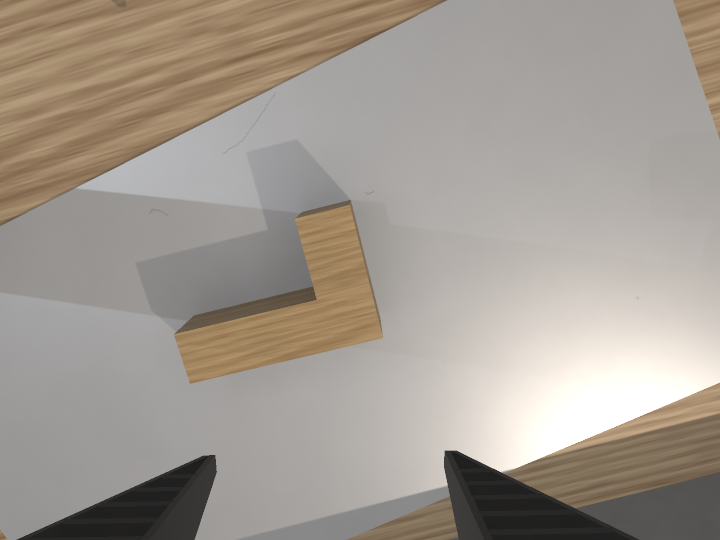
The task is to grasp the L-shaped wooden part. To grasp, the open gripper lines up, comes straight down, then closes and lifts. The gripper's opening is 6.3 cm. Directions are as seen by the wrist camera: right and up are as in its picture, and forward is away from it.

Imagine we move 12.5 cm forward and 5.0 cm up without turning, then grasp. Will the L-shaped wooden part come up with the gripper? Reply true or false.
true

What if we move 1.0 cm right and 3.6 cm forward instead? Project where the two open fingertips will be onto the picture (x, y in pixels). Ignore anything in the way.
(273, 426) and (457, 422)

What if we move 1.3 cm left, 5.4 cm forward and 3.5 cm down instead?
(219, 506) and (387, 503)

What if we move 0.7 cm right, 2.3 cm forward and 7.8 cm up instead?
(258, 192) and (455, 187)

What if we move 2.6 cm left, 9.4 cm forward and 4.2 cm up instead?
(213, 294) and (354, 291)

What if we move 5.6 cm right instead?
(419, 463) and (647, 459)

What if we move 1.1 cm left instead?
(176, 463) and (404, 459)

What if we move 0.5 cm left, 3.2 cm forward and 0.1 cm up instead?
(225, 427) and (414, 423)

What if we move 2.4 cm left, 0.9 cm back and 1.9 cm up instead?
(115, 403) and (357, 398)
